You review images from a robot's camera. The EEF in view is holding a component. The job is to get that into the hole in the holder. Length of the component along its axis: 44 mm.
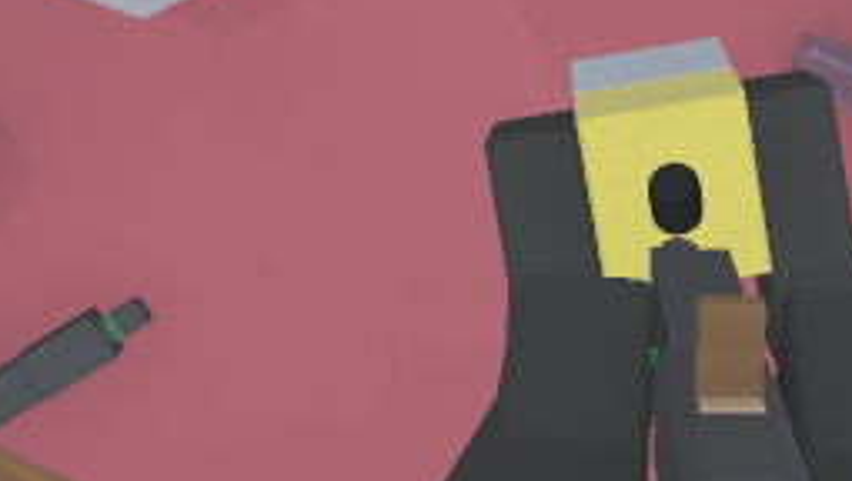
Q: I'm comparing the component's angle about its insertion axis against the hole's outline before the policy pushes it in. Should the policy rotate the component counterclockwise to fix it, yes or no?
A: Yes.
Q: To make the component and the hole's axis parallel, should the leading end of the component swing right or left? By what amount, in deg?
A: 0 degrees
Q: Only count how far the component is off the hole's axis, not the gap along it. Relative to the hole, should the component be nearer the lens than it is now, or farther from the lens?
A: Farther
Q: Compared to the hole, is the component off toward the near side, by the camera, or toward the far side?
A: Toward the near side, 0.9 mm.
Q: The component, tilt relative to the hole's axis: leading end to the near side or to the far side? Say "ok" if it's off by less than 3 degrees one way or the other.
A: ok
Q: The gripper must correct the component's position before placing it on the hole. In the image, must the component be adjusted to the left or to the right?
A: To the right
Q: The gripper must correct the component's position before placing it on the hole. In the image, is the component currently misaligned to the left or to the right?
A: To the left
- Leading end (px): (677,272)
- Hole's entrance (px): (675,199)
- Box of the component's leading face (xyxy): [652, 236, 702, 307]
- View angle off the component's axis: 21 degrees
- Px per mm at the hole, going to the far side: 10.3
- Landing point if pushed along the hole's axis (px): (658,193)
